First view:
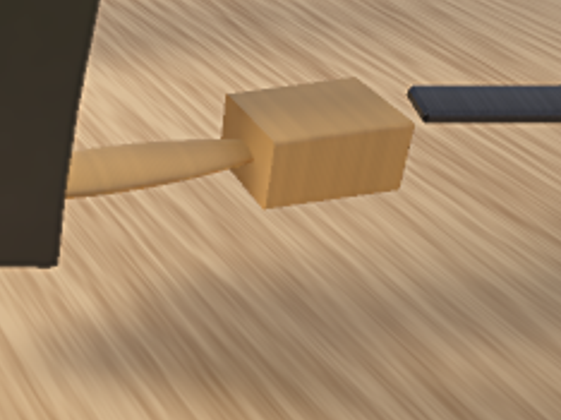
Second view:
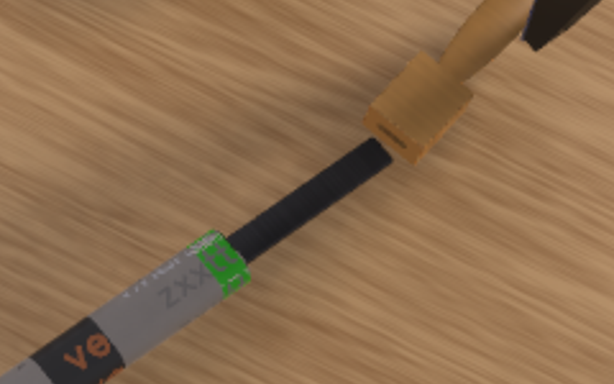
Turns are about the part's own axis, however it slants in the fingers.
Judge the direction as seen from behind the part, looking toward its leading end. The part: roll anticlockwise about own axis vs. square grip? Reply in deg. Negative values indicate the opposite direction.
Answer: 5
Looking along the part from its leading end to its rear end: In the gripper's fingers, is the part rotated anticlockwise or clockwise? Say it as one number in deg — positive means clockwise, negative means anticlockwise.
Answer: 5
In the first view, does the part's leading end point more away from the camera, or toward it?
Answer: away
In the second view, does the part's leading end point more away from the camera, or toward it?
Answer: toward
